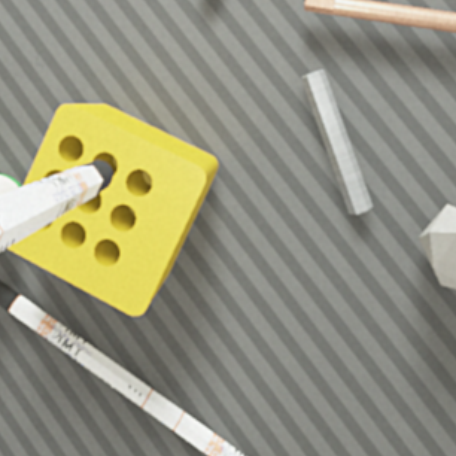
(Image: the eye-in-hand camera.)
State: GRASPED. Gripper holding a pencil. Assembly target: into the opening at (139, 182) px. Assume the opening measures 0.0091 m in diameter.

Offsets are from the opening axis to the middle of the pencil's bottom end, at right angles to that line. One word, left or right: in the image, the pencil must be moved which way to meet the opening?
right
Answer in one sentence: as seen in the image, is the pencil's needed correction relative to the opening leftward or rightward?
Its needed correction is rightward.
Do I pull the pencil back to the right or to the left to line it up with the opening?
right
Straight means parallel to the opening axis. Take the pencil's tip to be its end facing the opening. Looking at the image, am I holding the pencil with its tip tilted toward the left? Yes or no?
Yes
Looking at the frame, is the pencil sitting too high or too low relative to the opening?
Too high
